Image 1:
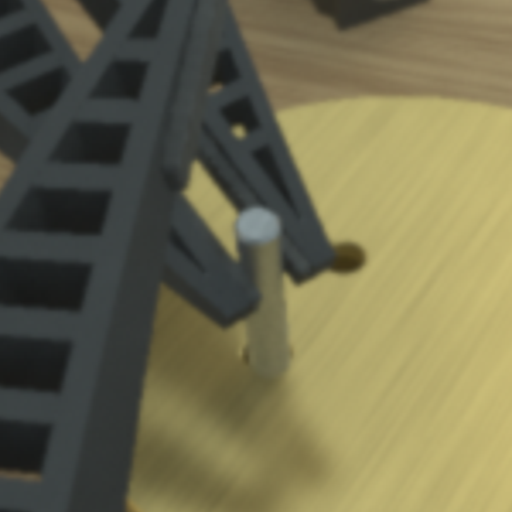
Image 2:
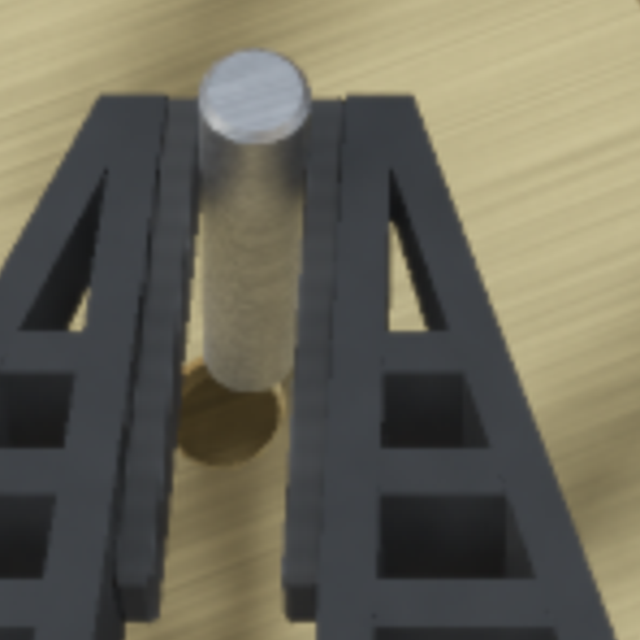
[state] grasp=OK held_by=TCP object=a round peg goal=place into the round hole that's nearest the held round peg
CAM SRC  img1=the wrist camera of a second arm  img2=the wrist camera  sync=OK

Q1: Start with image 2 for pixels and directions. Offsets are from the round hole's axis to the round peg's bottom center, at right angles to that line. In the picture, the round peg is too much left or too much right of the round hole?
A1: Too much right
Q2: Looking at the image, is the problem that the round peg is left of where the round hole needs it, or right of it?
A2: It's right of it.
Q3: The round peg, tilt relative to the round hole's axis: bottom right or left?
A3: Left
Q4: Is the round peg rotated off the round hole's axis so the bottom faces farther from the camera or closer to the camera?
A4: Closer
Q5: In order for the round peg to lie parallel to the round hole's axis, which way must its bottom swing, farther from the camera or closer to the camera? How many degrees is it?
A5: Farther, 3°
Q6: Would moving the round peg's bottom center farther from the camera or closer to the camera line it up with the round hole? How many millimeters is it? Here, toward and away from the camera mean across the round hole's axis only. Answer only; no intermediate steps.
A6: Closer, 2.8 mm
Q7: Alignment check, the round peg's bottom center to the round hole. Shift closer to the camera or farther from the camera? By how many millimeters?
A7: Closer, 2.8 mm
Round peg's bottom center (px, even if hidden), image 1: [270, 362]
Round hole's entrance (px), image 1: [266, 351]
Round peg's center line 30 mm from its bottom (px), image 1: [259, 249]
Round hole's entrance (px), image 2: [223, 409]
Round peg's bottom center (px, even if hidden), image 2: [249, 352]
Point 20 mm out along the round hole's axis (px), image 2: [189, 309]
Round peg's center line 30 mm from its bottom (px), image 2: [254, 141]
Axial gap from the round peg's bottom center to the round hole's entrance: 2.0 mm
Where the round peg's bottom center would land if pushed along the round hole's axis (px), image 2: [252, 362]
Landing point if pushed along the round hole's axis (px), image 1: [270, 370]
